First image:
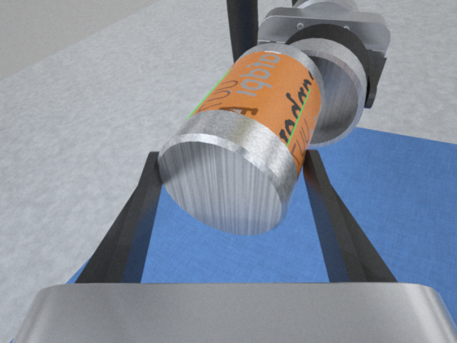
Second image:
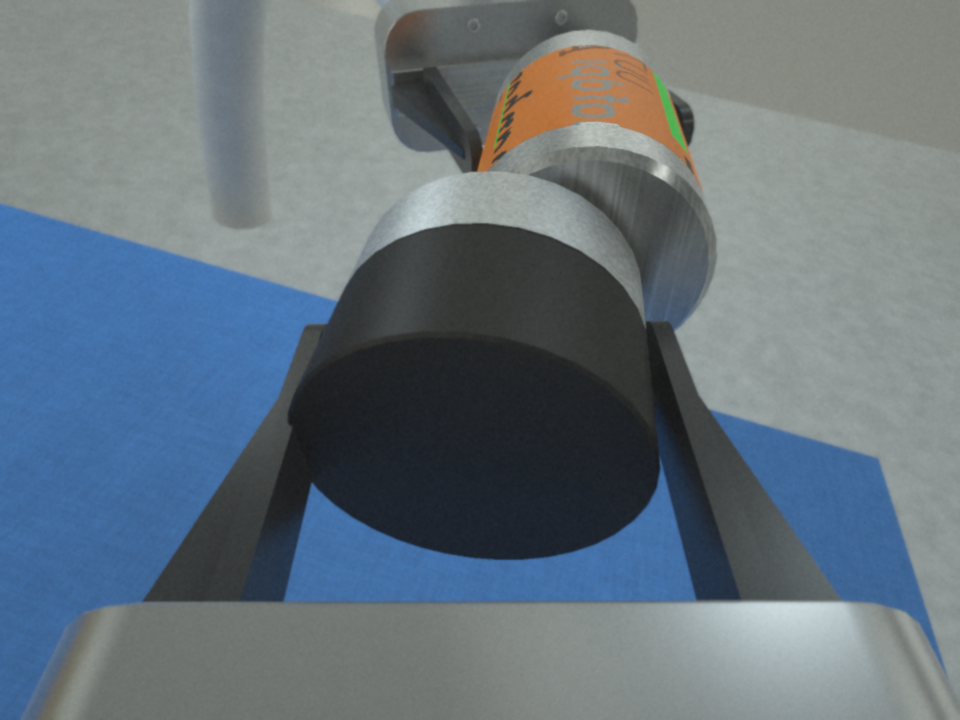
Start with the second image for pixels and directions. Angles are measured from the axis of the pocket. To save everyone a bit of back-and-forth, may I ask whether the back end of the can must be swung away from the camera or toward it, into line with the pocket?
Toward

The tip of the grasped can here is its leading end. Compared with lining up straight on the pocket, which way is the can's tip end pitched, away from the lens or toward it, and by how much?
Toward the lens, 1.7°

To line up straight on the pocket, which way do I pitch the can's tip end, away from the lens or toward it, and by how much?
Away from the lens, 1.7°

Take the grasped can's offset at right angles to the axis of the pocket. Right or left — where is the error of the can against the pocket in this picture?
Right

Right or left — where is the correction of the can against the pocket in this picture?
Left

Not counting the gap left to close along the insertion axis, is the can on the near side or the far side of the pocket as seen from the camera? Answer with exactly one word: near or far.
near
